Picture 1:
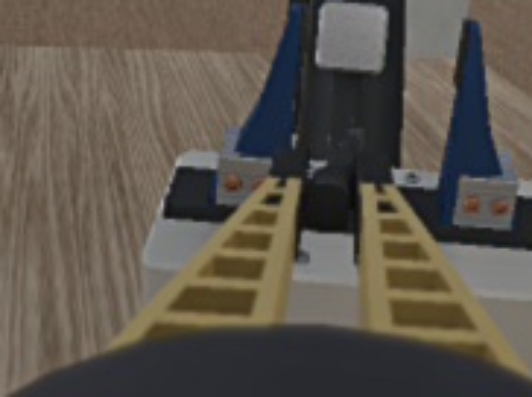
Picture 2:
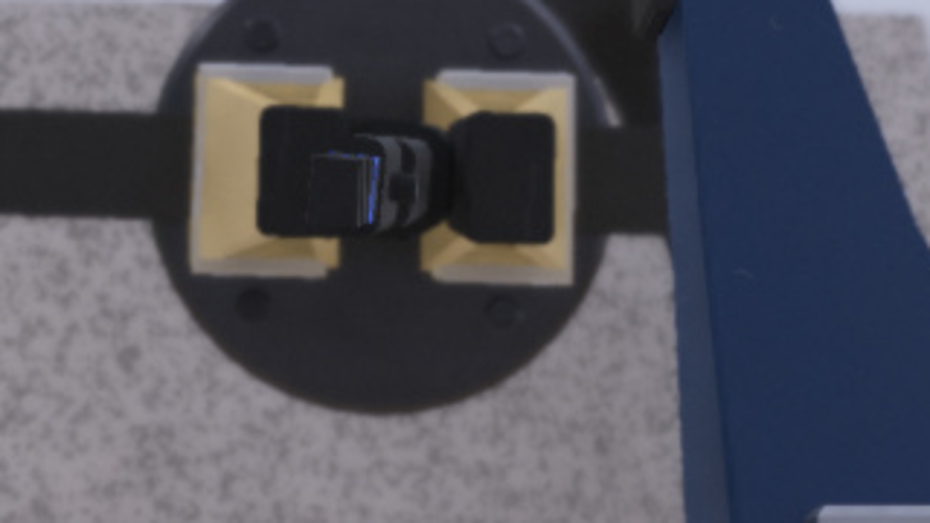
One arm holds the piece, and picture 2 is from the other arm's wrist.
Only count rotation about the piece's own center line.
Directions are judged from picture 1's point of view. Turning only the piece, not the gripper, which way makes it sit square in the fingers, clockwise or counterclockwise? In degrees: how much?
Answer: 4° clockwise

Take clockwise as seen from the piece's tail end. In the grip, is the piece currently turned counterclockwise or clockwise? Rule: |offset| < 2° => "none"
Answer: counterclockwise

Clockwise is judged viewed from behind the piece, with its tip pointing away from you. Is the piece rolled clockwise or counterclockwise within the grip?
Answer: counterclockwise
